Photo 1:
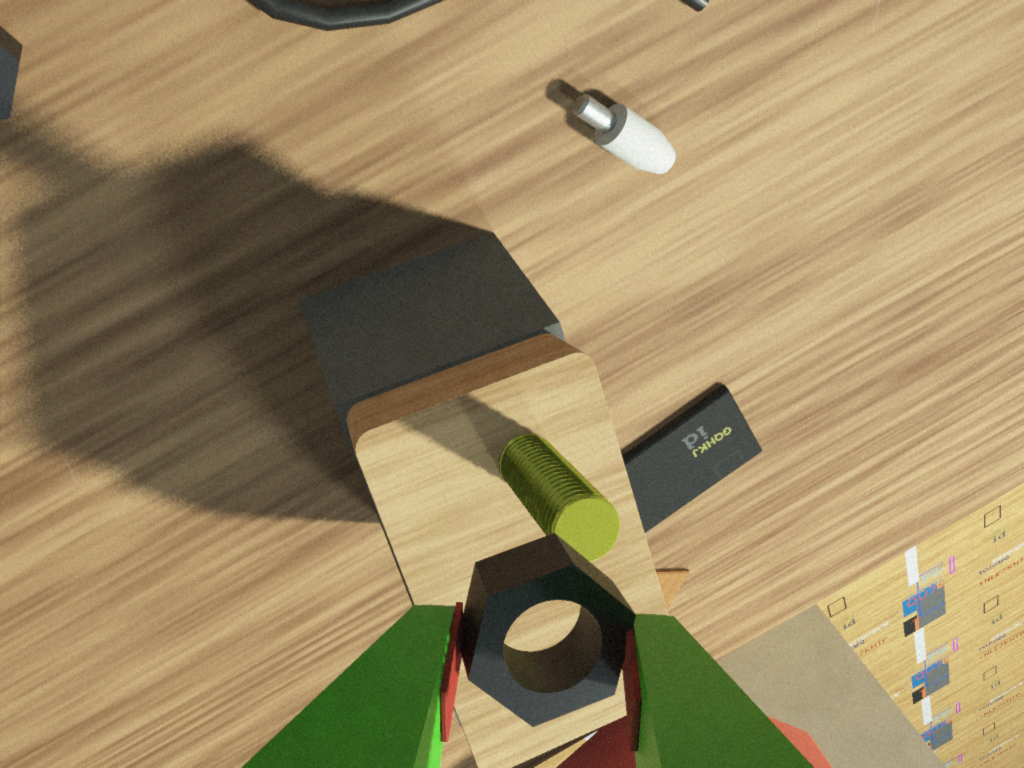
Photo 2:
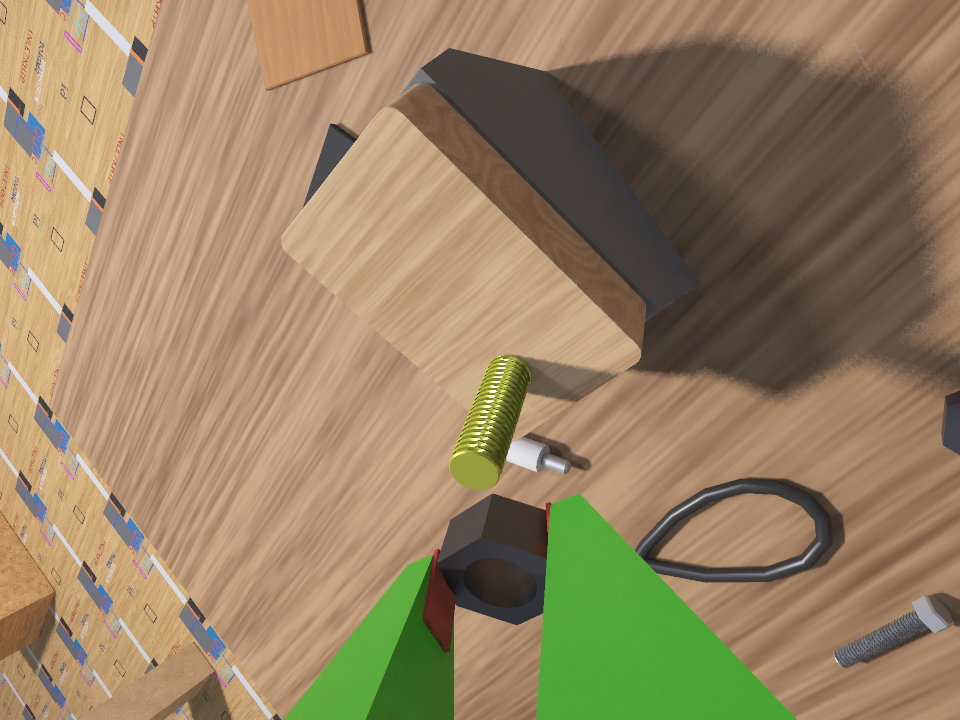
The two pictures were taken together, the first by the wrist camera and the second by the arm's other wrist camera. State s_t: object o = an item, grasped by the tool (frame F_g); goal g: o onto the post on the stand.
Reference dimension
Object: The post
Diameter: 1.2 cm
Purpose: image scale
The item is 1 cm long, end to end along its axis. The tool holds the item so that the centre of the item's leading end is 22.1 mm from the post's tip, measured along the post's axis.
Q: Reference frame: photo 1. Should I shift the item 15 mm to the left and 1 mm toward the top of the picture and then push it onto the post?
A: Not yet. That move goes the wrong way. Tilt the item's back end 3° to the right, pivoting on its leading end. Move the item 15 mm to the right and 1 mm toward the top of the picture. Then slide it straight on.
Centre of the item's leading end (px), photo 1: (535, 608)
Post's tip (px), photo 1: (587, 530)
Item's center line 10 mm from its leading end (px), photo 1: (552, 646)
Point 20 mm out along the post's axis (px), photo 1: (633, 583)
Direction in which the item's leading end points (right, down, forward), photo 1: [-0.19, -0.22, 0.96]
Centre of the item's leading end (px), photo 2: (509, 537)
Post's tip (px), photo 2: (473, 471)
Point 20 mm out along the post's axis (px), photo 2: (447, 544)
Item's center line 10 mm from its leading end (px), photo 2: (500, 582)
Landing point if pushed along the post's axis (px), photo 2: (532, 453)
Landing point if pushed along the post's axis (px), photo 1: (497, 544)
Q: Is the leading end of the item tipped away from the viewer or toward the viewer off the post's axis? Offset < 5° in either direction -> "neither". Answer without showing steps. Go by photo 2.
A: neither
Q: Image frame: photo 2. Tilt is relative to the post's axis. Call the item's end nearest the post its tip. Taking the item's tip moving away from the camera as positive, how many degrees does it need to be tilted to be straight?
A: -2°
